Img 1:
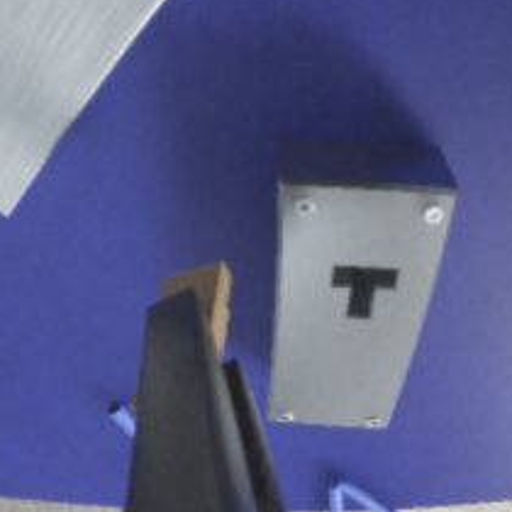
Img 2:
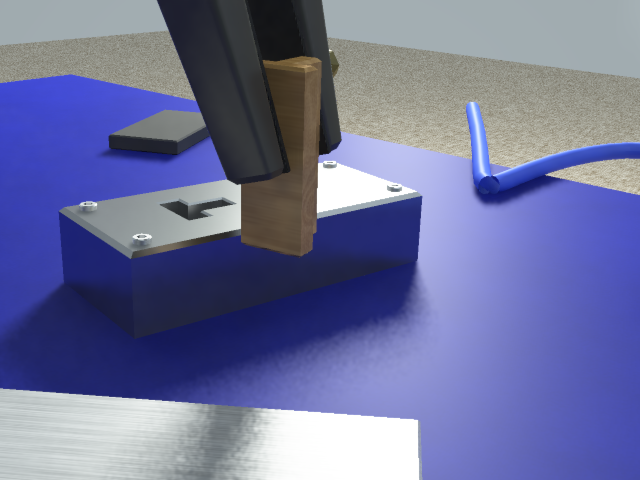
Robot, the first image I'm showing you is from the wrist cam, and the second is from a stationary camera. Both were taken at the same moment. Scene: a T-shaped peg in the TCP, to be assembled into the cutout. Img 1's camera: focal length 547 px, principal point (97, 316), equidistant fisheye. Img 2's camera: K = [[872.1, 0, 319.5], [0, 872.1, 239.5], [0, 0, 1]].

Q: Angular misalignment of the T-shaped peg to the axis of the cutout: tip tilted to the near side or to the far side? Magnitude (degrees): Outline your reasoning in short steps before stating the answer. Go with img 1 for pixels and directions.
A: If it were straight, the T-shaped peg would be seen about 43° from end-on
It's seen about 43° from end-on
Its back end leans 43 - 43 = 0°
Answer: 0°

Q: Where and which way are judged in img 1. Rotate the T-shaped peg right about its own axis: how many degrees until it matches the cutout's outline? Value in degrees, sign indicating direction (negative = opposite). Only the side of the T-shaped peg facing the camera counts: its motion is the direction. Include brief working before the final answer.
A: Across its tip, its midline runs from (182, 296) to (232, 283)
Matched to the cutout, that would run from (179, 288) to (234, 291)
So it's rolled about 22° left
Answer: +22
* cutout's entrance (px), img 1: (362, 294)
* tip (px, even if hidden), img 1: (207, 289)
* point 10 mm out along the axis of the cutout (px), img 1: (365, 324)
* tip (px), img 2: (288, 242)
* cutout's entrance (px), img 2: (201, 205)
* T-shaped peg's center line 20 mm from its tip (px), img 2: (290, 154)
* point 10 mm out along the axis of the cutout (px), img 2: (200, 167)
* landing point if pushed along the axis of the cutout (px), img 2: (288, 250)
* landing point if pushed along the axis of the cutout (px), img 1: (208, 284)
